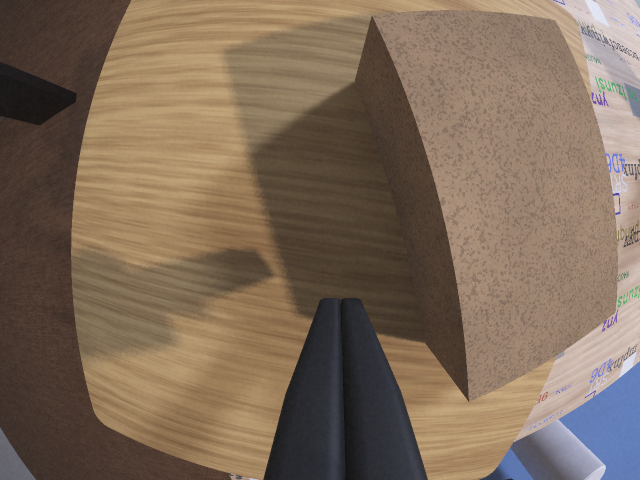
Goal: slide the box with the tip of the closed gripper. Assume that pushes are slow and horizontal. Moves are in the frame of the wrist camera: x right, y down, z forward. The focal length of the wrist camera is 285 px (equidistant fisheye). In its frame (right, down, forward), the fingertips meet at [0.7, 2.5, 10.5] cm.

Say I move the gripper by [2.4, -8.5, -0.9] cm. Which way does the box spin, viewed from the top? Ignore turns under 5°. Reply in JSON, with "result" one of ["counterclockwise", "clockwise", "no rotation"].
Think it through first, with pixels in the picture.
The push goes from [339, 306] to [402, 83].
In the picture, it goes mostly up.
The center of mass is at [507, 190]. Projected to the push's height, it's at [512, 189].
The push's line passes left of the center of mass.
Pushing up, left of the center of mass, turns it clockwise.
Answer: {"result": "clockwise"}

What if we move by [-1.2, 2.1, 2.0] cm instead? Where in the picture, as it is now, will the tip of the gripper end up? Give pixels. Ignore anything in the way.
[309, 341]

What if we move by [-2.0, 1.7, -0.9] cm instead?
[285, 357]
